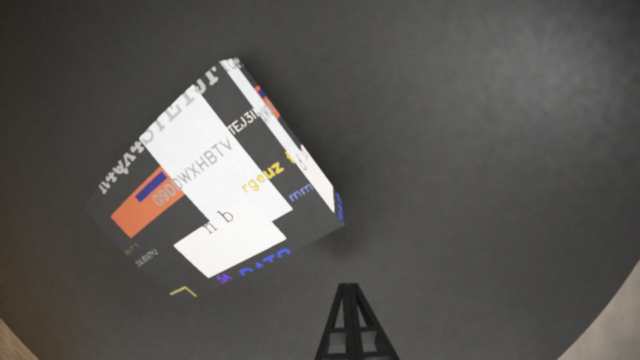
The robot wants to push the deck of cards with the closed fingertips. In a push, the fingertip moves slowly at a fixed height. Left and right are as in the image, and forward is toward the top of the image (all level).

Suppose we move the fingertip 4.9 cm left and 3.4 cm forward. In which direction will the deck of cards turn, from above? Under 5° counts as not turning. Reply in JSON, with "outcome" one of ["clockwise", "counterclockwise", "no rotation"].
{"outcome": "no rotation"}

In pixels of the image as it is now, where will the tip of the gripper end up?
(213, 218)

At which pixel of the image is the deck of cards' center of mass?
(196, 204)

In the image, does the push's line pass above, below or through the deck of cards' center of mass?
Through it
